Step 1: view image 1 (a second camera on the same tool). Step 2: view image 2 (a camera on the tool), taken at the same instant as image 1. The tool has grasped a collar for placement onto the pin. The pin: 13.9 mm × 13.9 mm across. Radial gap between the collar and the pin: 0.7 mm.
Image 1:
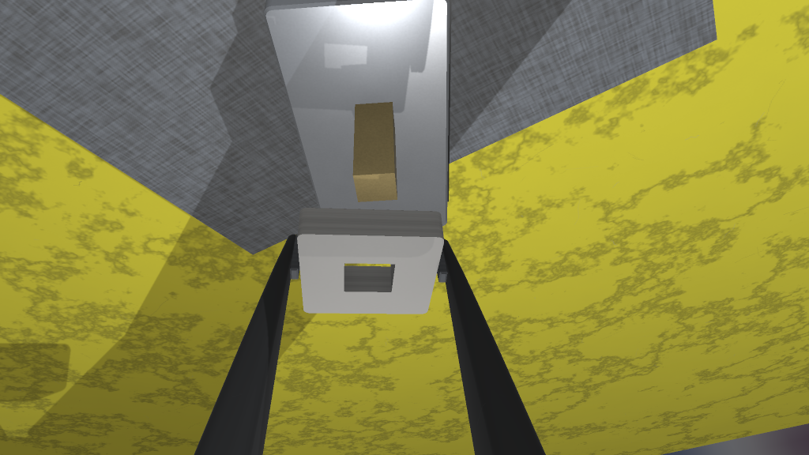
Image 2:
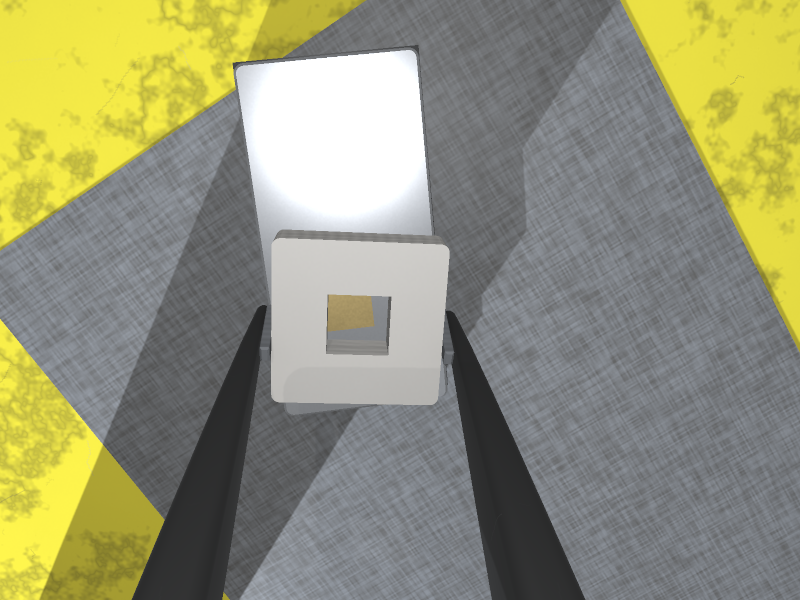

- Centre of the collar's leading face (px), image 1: (368, 252)
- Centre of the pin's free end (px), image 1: (375, 188)
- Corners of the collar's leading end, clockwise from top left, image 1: (299, 206), (442, 210), (425, 289), (305, 287)
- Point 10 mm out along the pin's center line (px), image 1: (375, 210)
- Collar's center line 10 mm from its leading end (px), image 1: (368, 277)
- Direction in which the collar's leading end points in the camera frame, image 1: [-0.05, -0.76, 0.64]
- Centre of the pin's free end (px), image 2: (348, 306)
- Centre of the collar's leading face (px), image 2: (357, 312)
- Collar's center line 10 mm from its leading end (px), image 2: (358, 325)
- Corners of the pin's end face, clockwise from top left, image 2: (321, 285), (369, 280), (374, 326), (327, 331)
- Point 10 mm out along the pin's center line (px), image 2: (348, 315)
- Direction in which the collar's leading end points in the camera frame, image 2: [-0.07, -0.30, 0.95]
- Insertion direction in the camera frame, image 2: [-0.08, -0.24, 0.97]
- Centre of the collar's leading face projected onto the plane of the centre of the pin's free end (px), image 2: (356, 291)
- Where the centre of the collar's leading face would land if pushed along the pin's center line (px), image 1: (368, 196)
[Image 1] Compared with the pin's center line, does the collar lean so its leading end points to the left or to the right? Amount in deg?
1 degree left
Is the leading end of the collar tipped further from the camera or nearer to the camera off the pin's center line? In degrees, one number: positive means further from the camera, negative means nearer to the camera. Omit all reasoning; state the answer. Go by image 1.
3
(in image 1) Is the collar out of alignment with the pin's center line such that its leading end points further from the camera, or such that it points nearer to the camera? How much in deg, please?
3 degrees further
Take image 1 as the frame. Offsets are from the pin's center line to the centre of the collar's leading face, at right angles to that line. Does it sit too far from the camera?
Yes.
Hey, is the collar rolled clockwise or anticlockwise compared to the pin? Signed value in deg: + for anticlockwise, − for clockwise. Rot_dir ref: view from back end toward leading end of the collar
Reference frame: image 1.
-9
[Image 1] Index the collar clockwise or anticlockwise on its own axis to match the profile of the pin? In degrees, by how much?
9 degrees anticlockwise
